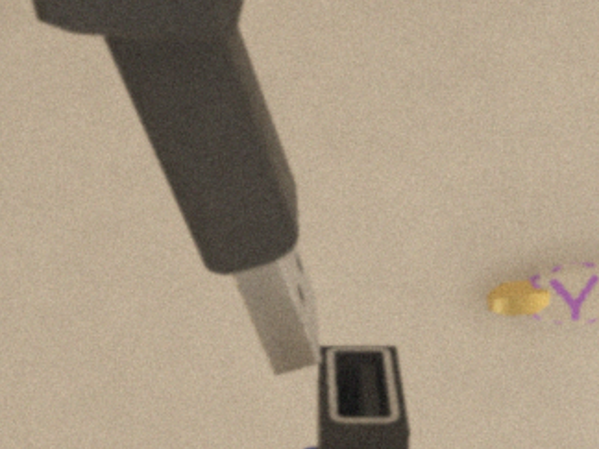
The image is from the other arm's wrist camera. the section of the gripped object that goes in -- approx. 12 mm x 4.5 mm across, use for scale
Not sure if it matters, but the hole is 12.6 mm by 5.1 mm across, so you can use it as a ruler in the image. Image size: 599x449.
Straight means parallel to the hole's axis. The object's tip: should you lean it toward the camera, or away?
toward
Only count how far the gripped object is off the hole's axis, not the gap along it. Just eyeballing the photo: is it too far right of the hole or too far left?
It's too far left.
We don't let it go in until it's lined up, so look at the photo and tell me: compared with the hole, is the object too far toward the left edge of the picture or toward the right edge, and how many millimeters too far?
Toward the left edge, 6.3 mm
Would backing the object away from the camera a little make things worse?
Yes
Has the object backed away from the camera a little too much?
Yes
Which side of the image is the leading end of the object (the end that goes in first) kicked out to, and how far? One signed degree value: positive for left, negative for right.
-18°
